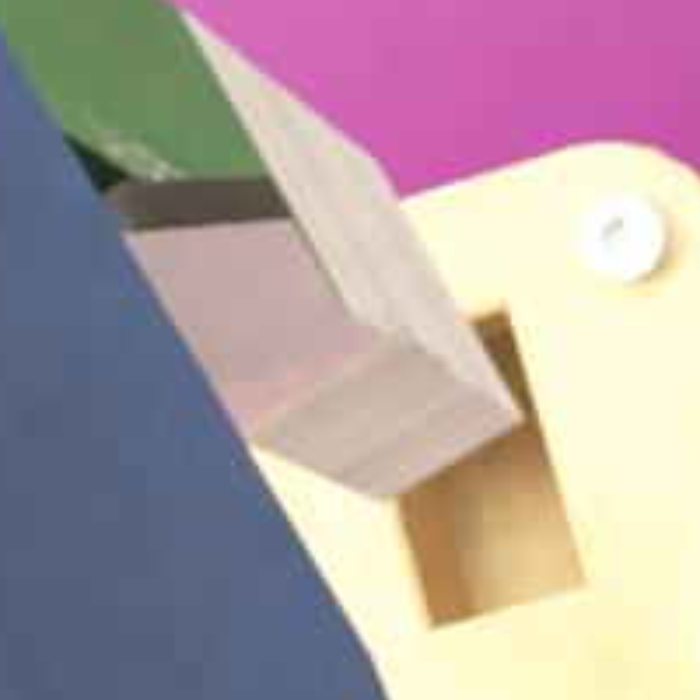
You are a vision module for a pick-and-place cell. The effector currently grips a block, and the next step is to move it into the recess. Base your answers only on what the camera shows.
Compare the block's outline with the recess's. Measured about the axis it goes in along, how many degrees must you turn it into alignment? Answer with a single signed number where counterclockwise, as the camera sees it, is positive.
-14.7 degrees

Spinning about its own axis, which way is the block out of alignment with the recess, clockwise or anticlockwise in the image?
It's out anticlockwise.

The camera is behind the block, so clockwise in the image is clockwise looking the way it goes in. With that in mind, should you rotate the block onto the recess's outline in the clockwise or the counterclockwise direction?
Rotate it in the clockwise direction.

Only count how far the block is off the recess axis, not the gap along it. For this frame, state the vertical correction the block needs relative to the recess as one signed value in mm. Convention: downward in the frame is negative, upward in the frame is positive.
-6.3 mm

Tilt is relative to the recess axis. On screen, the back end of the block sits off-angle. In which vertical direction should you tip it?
Down

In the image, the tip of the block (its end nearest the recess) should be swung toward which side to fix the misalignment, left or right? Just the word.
left
